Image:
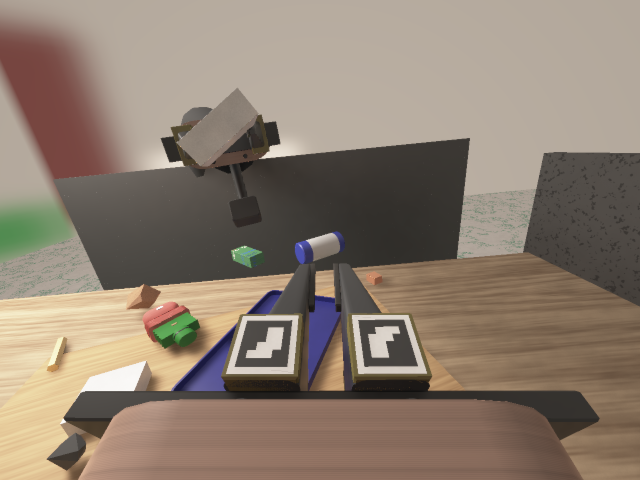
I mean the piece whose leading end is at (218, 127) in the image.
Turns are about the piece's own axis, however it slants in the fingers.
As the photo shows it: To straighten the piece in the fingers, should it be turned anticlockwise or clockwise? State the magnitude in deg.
clockwise, 31°
